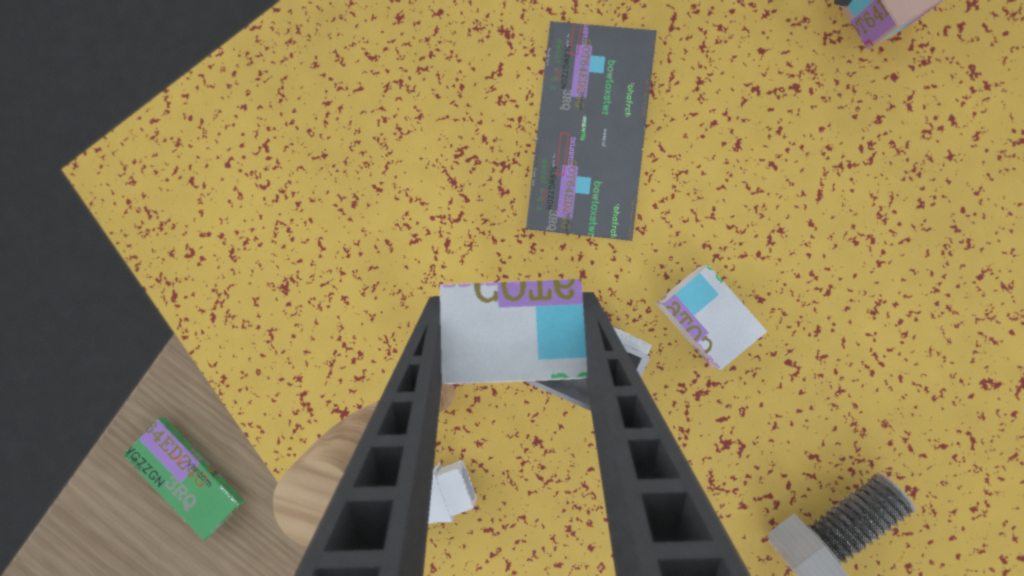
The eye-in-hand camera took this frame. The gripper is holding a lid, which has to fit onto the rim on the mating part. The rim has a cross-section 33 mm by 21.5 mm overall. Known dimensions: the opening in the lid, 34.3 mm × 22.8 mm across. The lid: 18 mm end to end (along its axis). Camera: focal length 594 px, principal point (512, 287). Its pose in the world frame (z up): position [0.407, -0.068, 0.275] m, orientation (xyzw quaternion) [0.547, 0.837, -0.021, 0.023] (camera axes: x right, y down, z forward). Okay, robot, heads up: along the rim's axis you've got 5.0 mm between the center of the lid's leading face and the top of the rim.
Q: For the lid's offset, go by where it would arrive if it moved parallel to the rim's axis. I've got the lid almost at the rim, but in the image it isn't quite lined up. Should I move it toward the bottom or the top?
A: bottom
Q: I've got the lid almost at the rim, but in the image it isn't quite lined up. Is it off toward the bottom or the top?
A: top
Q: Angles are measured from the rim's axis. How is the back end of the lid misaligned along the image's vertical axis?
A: Tilted up
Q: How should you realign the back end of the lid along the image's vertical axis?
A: Tilt it down
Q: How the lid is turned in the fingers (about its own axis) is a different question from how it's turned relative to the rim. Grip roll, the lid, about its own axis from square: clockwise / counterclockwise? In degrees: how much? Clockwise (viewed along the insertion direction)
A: 1° counterclockwise
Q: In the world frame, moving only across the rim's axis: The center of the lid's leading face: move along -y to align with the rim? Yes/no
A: No
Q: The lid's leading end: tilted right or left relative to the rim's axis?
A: Left
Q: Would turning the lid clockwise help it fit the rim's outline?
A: Yes.
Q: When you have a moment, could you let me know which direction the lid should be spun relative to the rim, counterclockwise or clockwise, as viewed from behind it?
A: Clockwise
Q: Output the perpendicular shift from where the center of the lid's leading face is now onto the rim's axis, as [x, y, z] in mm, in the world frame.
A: [0.3, 22.2, 0.0]
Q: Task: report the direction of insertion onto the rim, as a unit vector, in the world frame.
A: [0.00, 0.00, -1.00]
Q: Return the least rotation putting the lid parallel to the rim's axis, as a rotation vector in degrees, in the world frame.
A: [-1, 10, 0]
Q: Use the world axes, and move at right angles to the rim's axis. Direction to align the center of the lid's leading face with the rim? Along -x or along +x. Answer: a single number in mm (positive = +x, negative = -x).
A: +0.3
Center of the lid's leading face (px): (512, 336)
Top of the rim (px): (582, 367)
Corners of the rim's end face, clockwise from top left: (545, 310), (650, 356), (620, 424), (516, 377)
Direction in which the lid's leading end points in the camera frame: [0.00, 0.17, 0.98]
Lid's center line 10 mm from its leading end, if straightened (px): (510, 339)
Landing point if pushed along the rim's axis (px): (513, 335)
